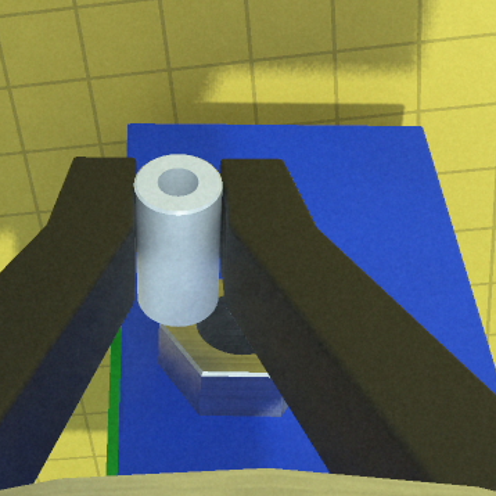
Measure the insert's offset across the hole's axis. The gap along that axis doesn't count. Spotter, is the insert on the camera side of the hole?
Yes
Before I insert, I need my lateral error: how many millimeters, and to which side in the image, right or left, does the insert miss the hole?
8.2 mm, left
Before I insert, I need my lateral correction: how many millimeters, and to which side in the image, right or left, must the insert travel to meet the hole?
8.2 mm, right
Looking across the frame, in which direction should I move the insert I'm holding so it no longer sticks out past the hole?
To the right.
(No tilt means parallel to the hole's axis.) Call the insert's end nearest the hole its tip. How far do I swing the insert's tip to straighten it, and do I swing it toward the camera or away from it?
6°, toward the camera
